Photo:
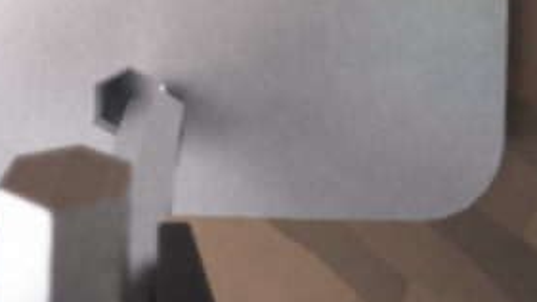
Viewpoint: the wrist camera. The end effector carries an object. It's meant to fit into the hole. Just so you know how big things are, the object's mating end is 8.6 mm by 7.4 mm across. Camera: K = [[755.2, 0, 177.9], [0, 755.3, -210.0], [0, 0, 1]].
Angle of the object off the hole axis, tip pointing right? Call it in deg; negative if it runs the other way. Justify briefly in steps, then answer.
Tip at (156, 117)
30 mm back along its center line: (123, 249)
If it were straight, that would be at (143, 257)
The difference has a component of 21.1 px left
At about 10.58 px/mm, that's 21.1 / 10.58 = 2.0 mm
Its back end leans asin(2.0 / 30) = 4° that way, so its tip points right
Answer: 4

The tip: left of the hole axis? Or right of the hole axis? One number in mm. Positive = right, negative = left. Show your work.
Tip at (156, 117), hole at (129, 104)
Gap along the axis ≈ 2.7 mm
Pushed straight in, it lands at (157, 108)
Its miss has a component of 28.5 px right
Scale that way ≈ 7.26 px/mm
Offset = 28.5 / 7.26 = 3.9 mm
Answer: 3.9

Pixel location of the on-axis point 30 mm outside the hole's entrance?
(105, 234)

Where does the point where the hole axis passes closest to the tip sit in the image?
(127, 113)
